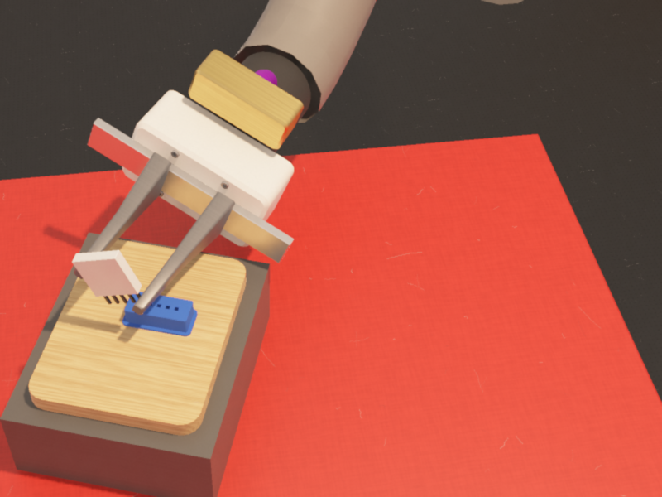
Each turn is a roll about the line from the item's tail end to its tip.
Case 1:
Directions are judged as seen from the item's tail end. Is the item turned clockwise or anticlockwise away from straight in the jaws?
anticlockwise
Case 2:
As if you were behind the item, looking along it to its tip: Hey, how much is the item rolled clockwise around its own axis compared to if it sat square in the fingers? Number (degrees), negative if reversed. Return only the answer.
-15
